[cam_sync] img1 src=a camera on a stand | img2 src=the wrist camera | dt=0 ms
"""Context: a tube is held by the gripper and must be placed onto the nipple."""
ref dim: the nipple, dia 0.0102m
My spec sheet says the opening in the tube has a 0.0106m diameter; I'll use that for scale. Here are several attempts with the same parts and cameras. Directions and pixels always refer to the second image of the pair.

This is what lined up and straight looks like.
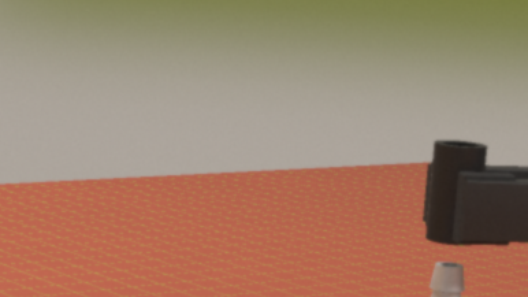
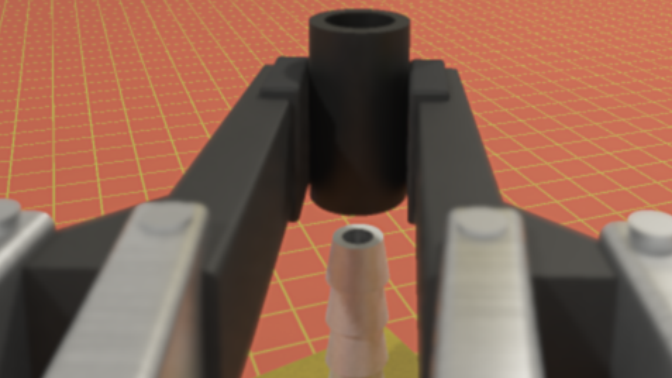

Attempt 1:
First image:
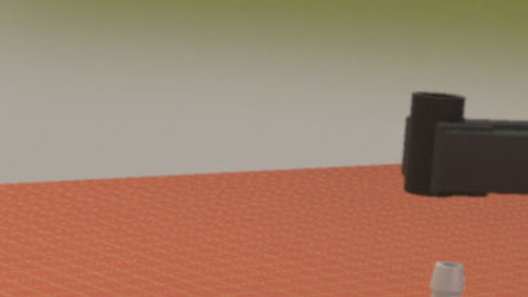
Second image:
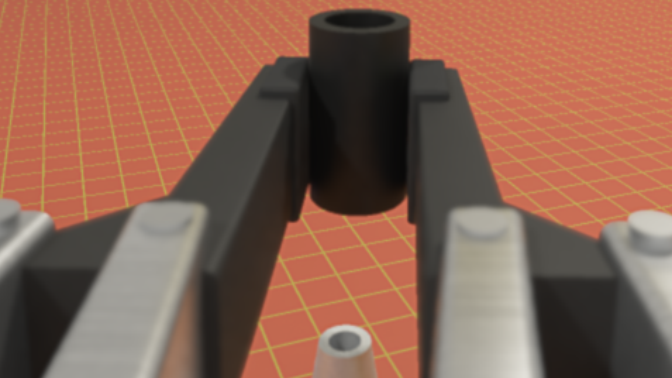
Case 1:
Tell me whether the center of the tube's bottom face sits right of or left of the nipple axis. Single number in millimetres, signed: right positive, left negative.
2
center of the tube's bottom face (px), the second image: [358, 194]
